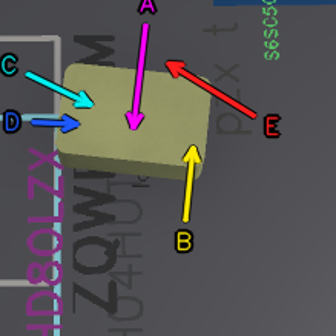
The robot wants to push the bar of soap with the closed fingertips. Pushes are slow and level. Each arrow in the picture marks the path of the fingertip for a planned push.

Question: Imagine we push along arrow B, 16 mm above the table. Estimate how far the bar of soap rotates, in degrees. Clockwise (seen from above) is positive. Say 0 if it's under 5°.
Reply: -22
